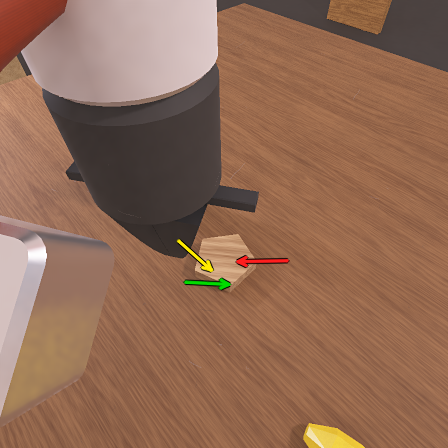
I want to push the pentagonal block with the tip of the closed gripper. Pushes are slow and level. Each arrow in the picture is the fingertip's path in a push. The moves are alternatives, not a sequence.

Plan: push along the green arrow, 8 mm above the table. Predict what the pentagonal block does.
It slides, and turns counterclockwise by about 15° (seen from above).

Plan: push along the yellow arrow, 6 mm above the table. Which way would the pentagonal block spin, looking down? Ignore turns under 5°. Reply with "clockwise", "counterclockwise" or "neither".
counterclockwise

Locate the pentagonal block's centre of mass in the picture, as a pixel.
[224, 260]
